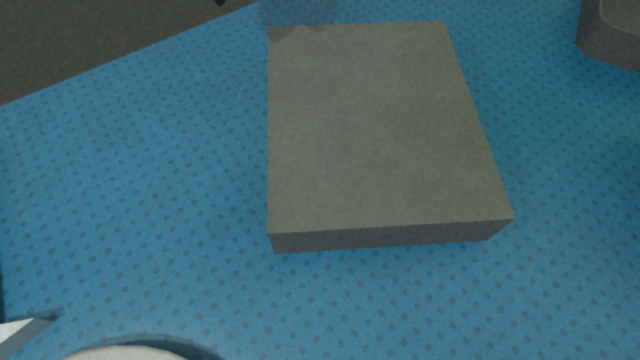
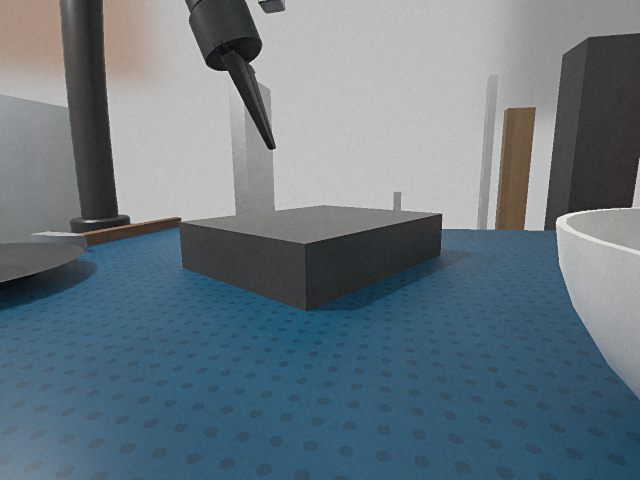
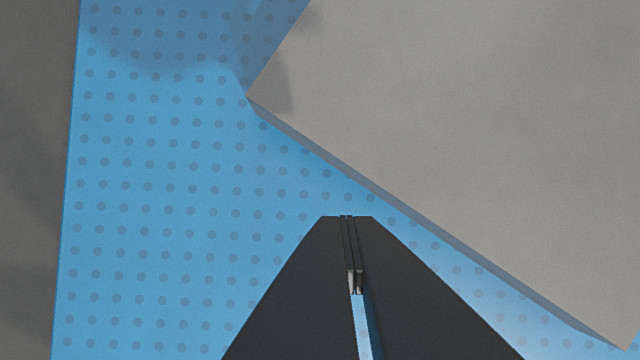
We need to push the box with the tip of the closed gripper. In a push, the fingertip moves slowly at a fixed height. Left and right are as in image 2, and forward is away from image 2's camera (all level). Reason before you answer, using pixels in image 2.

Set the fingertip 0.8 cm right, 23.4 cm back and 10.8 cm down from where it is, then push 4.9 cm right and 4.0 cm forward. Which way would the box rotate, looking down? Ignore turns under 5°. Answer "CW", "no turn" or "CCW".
Center of mass: [317, 239]
Path: [245, 290] to [317, 272]
Looking along the push, its line passes 7.1 cm right of the center of mass.
Pushing on the right turns it counterclockwise.
Answer: CCW
